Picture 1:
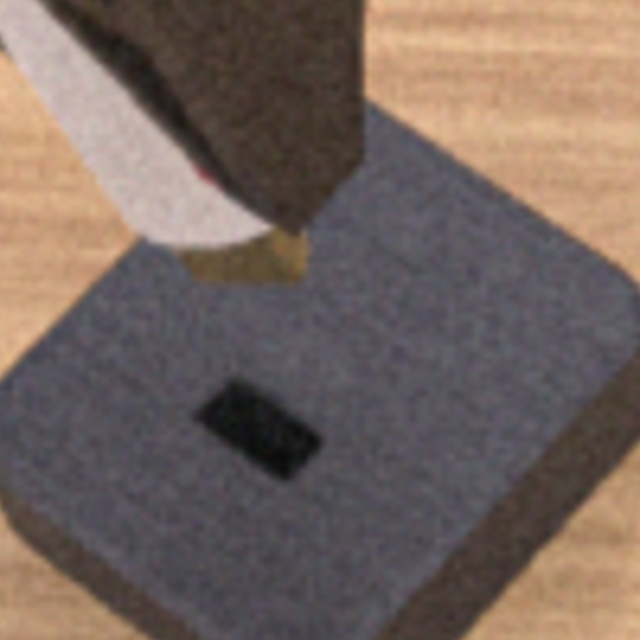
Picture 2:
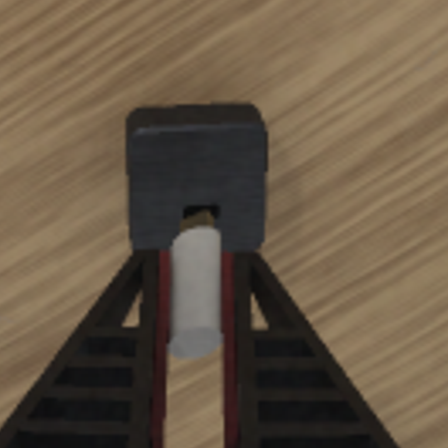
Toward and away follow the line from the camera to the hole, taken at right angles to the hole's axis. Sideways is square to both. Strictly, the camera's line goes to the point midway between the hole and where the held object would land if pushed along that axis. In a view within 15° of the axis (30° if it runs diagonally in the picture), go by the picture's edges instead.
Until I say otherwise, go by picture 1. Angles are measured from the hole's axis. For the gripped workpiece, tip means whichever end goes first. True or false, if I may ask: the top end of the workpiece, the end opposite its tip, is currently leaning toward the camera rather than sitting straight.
False
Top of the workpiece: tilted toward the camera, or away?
Away
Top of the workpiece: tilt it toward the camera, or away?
Toward
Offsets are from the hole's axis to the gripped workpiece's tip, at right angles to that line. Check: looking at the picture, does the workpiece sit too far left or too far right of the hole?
Too far right
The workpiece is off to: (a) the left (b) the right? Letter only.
b
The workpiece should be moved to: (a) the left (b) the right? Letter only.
a
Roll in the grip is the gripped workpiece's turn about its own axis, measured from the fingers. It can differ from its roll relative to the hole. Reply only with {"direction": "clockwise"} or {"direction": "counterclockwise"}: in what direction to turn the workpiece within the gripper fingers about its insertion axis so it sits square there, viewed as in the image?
{"direction": "clockwise"}
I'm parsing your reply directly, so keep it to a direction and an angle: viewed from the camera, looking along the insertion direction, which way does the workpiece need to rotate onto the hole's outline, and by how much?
clockwise 29°
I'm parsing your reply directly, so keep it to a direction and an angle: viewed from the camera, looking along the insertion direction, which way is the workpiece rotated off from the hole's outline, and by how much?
counterclockwise 29°
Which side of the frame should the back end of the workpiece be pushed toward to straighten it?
Right
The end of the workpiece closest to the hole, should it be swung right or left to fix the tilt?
It should be swung left.
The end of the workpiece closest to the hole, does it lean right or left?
It leans right.
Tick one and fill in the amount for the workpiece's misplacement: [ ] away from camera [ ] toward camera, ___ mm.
Away from camera, 3 mm
